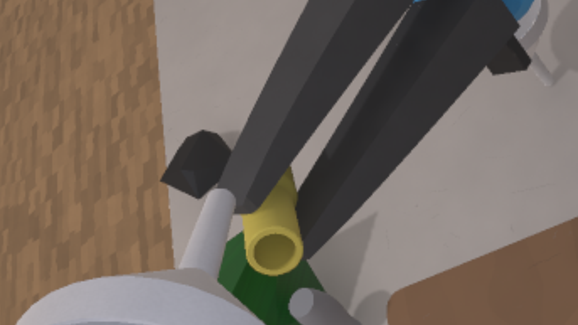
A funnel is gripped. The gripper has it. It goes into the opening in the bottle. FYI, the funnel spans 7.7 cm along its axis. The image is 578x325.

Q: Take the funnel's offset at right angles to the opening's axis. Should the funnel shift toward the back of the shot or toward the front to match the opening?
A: Toward the back

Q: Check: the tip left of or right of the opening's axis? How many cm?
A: 1.15 cm left

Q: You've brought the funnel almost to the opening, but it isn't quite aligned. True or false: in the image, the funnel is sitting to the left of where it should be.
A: True

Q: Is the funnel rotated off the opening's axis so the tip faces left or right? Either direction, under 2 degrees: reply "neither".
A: Right

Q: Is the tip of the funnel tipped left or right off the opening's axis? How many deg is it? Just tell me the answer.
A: 12.4 degrees right

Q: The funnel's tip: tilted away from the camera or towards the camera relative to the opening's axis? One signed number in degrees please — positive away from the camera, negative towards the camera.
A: -3.4

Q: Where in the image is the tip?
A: [221, 200]

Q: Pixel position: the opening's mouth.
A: [274, 252]

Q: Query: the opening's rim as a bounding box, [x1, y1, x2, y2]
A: [253, 233, 296, 270]

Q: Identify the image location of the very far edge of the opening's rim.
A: [276, 270]

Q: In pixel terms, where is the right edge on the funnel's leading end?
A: [235, 200]

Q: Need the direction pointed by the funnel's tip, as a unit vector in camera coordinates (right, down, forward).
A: [0.16, -0.65, 0.74]

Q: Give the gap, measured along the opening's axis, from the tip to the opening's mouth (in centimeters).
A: 0.16

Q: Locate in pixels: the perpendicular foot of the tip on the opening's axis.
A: [275, 255]

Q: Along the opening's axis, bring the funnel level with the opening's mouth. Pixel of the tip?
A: [221, 197]
